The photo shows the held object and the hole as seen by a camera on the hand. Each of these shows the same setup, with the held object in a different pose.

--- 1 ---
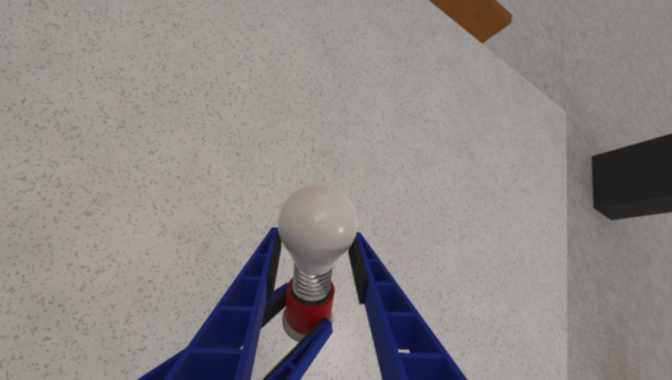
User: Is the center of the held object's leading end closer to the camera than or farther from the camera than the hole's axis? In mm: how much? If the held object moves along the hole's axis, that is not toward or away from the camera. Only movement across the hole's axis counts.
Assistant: 0.0 mm
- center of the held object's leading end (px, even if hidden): (311, 286)
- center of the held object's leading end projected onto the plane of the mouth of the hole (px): (310, 288)

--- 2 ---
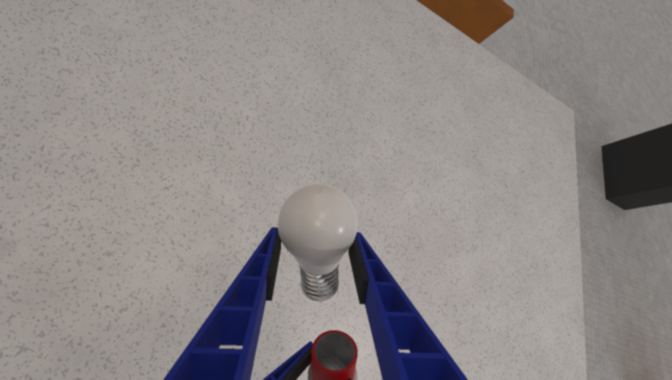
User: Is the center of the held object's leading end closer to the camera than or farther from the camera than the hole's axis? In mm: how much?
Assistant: 11.9 mm farther
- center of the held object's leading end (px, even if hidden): (319, 286)
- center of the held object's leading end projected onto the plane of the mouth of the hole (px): (317, 326)

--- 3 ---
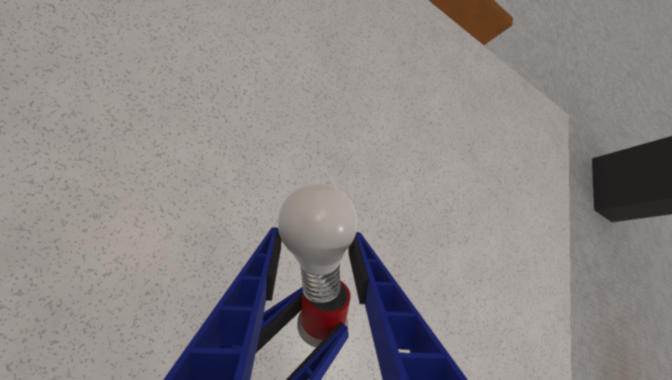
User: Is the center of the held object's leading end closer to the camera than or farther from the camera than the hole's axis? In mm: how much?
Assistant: 0.3 mm closer
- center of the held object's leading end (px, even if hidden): (321, 289)
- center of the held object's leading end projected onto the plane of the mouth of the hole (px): (320, 293)

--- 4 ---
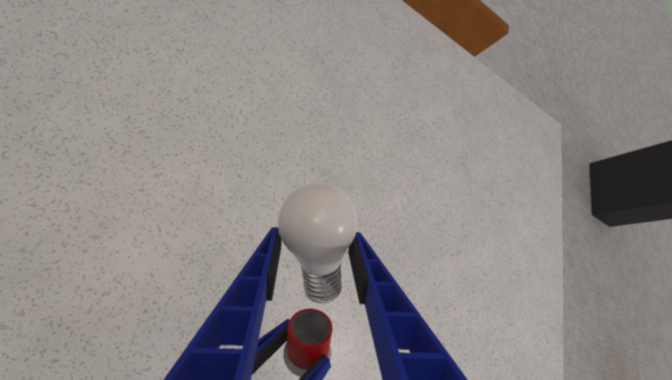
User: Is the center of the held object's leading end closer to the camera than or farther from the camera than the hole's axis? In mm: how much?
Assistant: 0.6 mm farther
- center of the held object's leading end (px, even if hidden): (323, 289)
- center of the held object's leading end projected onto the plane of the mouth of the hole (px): (318, 326)

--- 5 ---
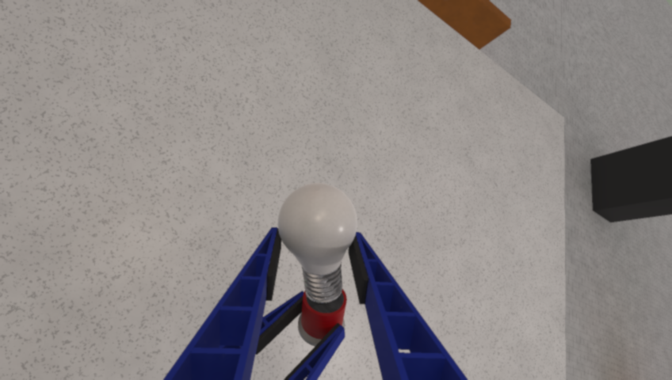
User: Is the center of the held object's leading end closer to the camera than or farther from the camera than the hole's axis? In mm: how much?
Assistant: 8.8 mm closer
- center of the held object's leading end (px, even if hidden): (323, 289)
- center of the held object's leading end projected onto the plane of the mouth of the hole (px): (320, 311)

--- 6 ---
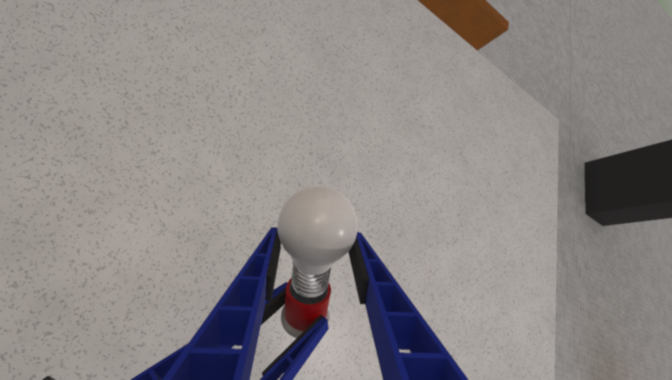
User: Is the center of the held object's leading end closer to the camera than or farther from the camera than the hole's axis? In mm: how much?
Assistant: 4.7 mm closer
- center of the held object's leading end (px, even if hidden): (309, 282)
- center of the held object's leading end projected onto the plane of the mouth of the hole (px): (307, 296)

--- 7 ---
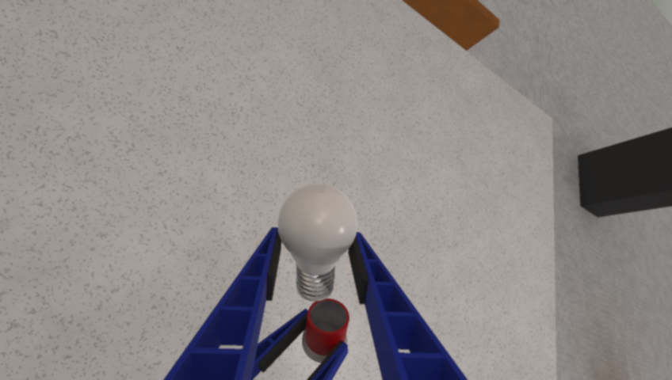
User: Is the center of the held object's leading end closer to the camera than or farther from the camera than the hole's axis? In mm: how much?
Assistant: 7.2 mm closer
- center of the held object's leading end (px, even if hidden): (314, 287)
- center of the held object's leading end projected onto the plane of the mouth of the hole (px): (310, 325)
